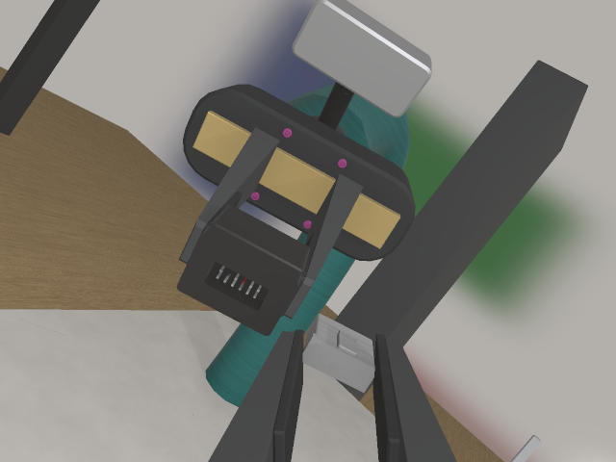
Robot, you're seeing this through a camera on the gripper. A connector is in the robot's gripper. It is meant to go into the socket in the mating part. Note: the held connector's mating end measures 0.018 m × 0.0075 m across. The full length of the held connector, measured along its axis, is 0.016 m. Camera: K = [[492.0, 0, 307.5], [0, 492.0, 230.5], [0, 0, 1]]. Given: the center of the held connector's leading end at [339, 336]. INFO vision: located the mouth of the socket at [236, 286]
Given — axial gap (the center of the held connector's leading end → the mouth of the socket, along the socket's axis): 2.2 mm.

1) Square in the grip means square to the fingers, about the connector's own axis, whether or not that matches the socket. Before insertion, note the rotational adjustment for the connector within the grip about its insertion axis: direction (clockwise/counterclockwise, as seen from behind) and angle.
Counterclockwise, 26°

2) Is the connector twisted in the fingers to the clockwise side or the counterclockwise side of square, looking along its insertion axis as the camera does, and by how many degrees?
the clockwise side, 26 degrees

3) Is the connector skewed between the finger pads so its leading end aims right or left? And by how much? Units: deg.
0 degrees

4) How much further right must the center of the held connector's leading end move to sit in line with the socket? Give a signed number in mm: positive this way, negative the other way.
-33

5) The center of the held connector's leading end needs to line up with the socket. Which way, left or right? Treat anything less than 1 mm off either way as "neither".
left

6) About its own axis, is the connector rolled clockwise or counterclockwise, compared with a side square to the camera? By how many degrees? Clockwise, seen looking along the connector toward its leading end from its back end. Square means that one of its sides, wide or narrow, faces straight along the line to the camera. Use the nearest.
26 degrees clockwise

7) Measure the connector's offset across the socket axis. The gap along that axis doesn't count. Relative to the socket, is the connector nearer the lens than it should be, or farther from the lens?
Farther

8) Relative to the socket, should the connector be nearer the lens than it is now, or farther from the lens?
Nearer

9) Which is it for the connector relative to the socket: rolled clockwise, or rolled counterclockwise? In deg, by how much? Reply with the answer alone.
1 degree counterclockwise

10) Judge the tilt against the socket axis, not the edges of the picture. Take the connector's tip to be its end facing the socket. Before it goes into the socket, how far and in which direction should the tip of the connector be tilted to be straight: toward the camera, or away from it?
5° toward the camera

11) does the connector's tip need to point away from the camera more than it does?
no
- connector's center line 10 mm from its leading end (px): [339, 353]
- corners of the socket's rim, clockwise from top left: [213, 260], [270, 290], [258, 311], [202, 282]
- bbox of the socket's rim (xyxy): [202, 260, 270, 311]
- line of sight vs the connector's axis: 28 degrees
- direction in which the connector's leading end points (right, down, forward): [0.08, -0.27, 0.96]
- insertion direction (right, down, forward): [0.12, -0.34, 0.93]
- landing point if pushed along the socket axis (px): [340, 332]
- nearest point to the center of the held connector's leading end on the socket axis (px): [234, 289]
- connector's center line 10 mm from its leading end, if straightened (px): [337, 356]
